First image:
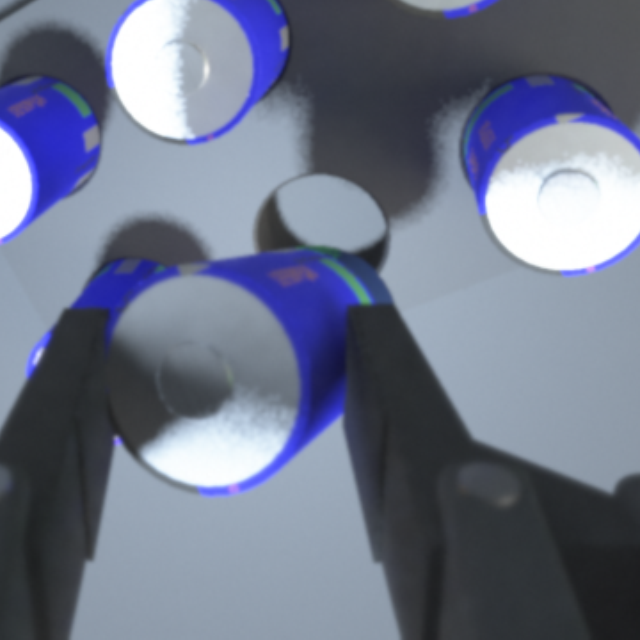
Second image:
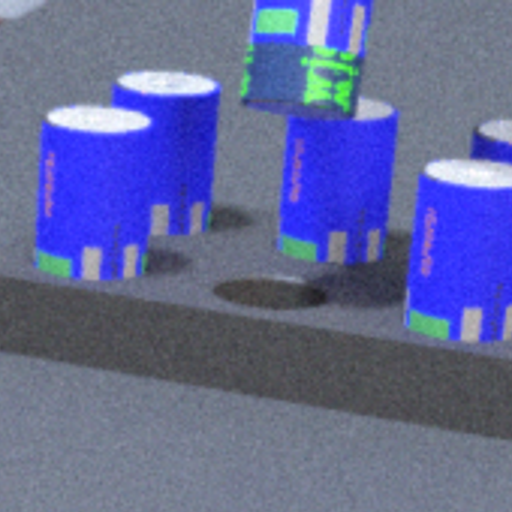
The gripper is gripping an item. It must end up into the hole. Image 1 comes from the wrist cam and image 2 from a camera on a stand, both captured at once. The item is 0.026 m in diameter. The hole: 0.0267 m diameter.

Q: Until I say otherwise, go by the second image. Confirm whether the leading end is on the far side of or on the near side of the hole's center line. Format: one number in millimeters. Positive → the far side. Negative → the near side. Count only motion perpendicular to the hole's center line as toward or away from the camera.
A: -2.4

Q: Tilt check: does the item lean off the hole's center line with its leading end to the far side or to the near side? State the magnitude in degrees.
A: 19.3° to the near side

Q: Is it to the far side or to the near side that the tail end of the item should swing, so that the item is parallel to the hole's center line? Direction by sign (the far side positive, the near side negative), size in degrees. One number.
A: -19.3

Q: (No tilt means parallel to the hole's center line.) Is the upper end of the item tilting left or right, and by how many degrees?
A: Right, 3.1 degrees
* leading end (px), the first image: (318, 324)
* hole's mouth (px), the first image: (320, 238)
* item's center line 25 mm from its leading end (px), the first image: (269, 347)
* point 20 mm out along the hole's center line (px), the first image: (311, 273)
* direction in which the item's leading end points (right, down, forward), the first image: [0.42, -0.03, 0.91]
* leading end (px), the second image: (297, 111)
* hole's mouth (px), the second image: (271, 291)
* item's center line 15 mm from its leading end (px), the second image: (307, 43)
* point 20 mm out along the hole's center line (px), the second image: (279, 206)
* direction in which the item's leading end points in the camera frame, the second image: [-0.13, 0.99, 0.10]
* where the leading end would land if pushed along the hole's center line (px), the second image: (281, 295)
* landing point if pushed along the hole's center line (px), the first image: (336, 240)
